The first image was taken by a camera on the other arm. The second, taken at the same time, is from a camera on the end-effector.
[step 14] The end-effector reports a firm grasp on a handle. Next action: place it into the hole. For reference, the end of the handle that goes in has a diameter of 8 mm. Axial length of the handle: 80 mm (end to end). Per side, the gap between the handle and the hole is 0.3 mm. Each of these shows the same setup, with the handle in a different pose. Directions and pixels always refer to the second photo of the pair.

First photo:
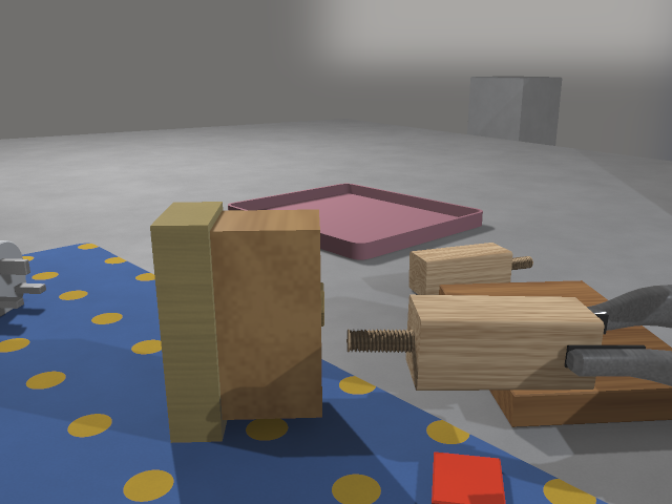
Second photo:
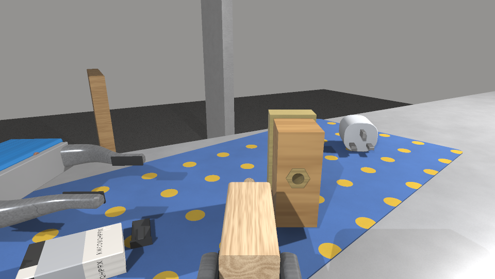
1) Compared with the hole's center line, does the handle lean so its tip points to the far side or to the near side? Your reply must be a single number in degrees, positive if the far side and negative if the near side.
-2

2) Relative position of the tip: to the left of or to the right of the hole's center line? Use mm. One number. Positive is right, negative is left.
-33
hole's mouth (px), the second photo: (298,178)

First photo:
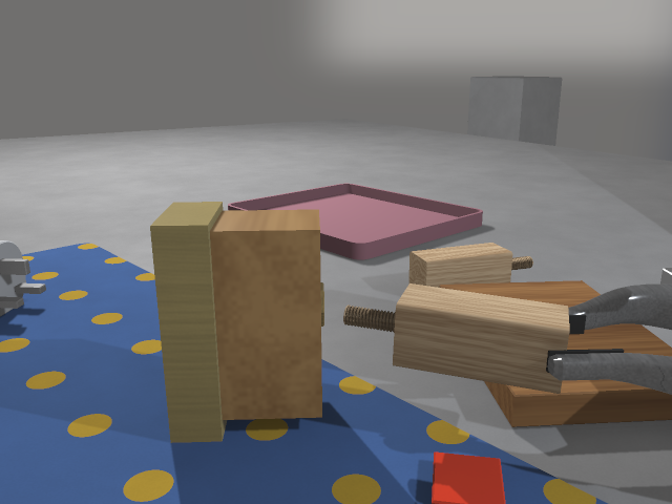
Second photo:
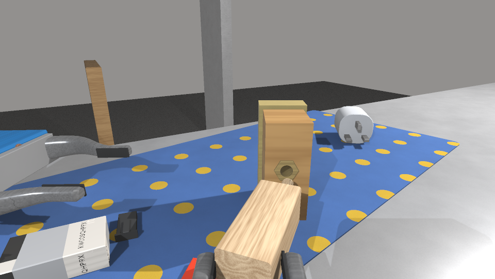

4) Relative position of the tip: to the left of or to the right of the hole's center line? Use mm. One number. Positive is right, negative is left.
-1
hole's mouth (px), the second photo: (286,171)

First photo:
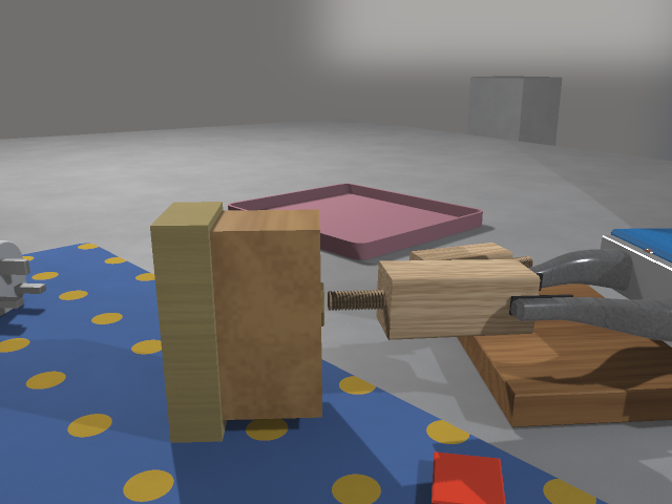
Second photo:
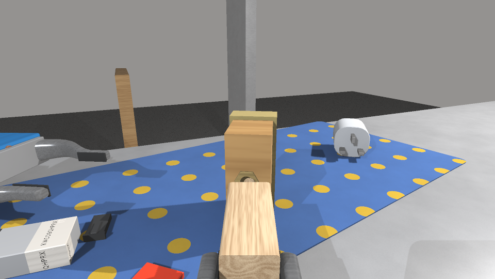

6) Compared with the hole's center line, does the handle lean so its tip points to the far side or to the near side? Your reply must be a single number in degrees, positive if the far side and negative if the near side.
0

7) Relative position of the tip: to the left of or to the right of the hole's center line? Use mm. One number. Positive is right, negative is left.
2
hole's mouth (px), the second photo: (246,182)
